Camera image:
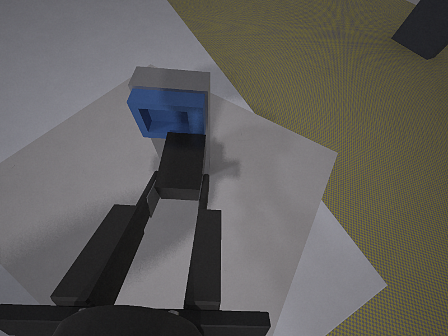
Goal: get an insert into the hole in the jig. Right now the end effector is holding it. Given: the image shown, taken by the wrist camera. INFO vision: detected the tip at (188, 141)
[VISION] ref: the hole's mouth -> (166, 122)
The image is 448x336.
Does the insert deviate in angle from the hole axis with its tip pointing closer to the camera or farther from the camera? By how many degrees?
0°
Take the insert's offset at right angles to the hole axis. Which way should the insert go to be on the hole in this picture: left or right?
left
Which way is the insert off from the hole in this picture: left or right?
right
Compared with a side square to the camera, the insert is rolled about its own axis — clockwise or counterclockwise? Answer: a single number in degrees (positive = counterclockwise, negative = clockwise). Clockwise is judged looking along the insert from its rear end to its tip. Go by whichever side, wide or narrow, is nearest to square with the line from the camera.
+11
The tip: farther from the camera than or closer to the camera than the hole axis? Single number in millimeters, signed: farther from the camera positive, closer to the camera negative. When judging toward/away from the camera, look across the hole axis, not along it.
+16.5
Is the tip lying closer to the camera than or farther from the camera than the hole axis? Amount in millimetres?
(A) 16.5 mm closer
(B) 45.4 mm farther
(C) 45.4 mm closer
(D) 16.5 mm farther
D
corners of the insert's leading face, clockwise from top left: (167, 131), (206, 134), (206, 150), (172, 147)
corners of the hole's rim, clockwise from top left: (137, 108), (187, 112), (190, 135), (148, 132)
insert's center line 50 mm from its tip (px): (180, 185)
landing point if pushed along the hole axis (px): (188, 139)
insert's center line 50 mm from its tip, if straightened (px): (180, 185)
